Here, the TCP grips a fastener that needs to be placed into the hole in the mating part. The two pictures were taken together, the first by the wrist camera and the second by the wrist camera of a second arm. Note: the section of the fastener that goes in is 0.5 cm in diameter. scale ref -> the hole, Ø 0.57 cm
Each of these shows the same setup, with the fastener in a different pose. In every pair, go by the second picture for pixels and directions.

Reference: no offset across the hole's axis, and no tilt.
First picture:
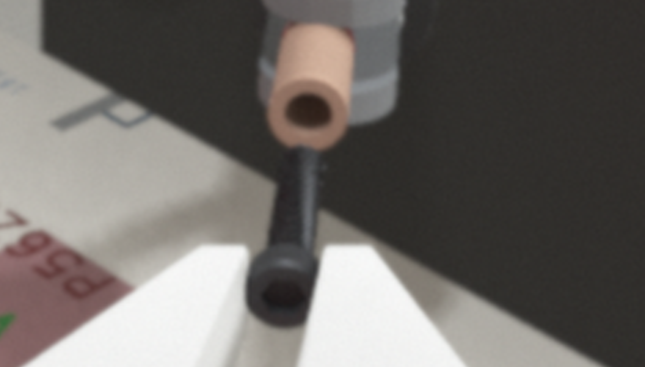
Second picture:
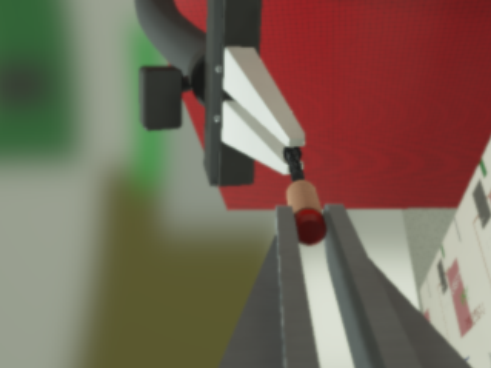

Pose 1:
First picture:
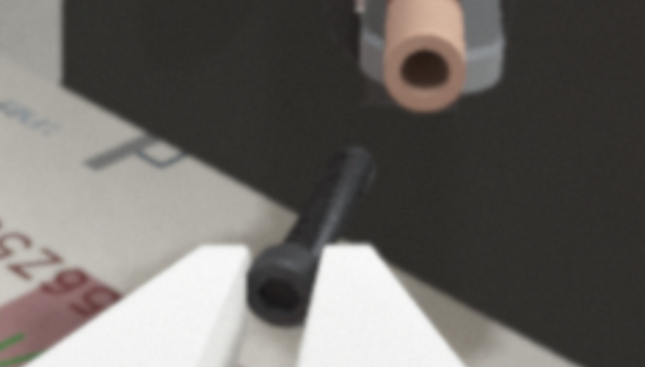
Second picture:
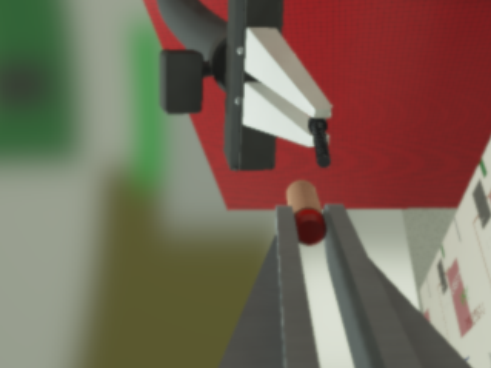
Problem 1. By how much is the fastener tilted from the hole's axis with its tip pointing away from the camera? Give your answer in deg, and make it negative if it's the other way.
11
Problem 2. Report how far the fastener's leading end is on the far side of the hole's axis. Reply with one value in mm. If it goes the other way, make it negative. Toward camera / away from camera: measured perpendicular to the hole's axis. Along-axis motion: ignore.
-4.6
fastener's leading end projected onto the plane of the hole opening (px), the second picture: (327, 171)
